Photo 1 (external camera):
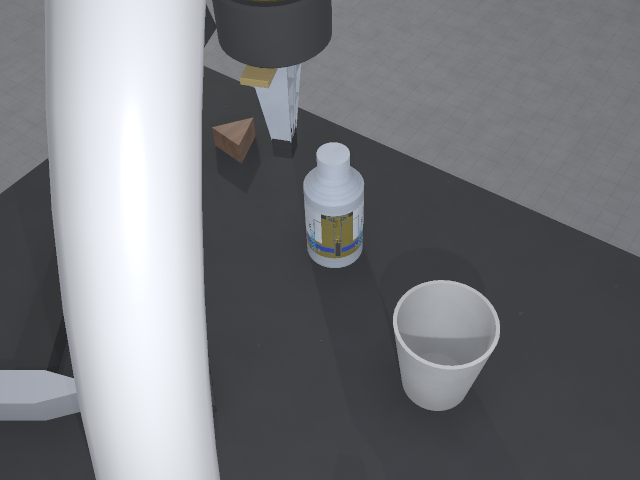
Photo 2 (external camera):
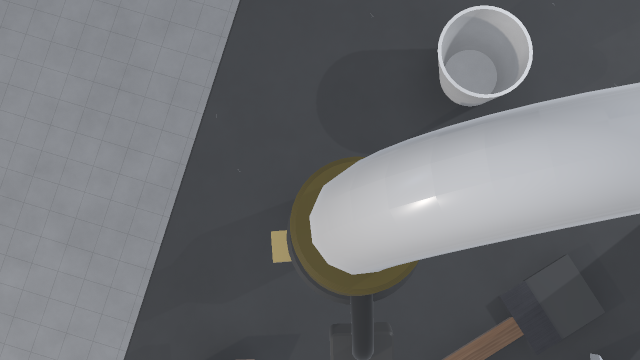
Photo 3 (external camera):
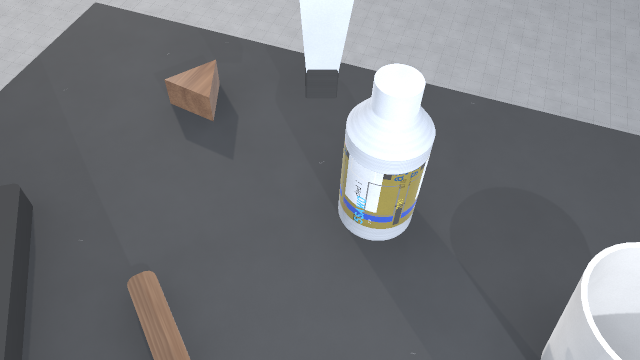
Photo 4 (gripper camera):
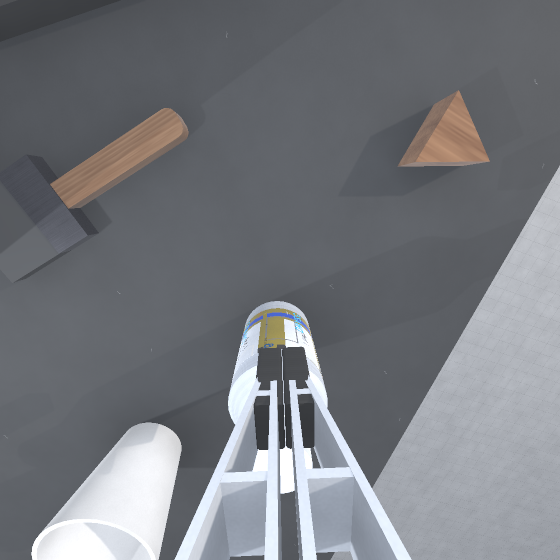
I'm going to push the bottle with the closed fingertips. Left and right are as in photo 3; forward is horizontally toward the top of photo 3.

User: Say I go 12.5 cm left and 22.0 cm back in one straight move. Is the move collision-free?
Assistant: Yes
